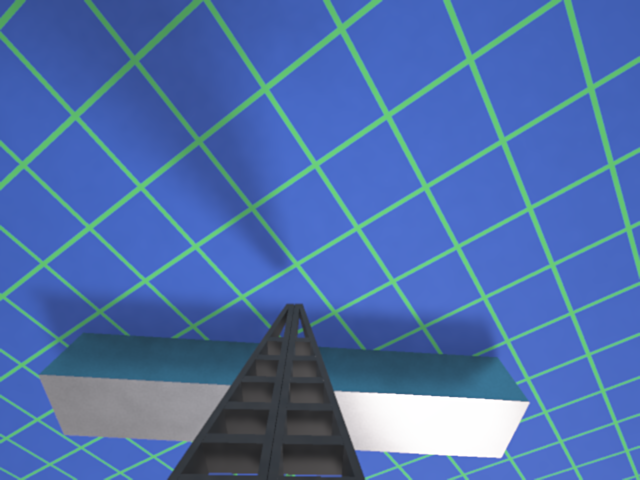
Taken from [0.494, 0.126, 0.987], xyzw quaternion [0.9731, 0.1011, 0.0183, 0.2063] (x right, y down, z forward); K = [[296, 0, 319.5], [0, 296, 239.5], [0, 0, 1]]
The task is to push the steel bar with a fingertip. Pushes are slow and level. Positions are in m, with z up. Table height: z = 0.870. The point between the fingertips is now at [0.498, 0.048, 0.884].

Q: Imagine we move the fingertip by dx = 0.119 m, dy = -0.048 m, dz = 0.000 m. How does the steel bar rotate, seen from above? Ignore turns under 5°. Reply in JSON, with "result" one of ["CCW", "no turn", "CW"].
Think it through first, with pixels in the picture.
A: The push goes from [294, 307] to [503, 420].
In the picture, it goes mostly right.
The center of mass is at [290, 394].
The push's line passes above the center of mass.
Pushing right, above the center of mass, turns it clockwise.
Answer: {"result": "CW"}

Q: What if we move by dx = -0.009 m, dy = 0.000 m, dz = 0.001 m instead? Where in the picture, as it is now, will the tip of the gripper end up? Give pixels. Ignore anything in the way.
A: [274, 305]

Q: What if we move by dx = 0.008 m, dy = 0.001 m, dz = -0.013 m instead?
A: [315, 293]
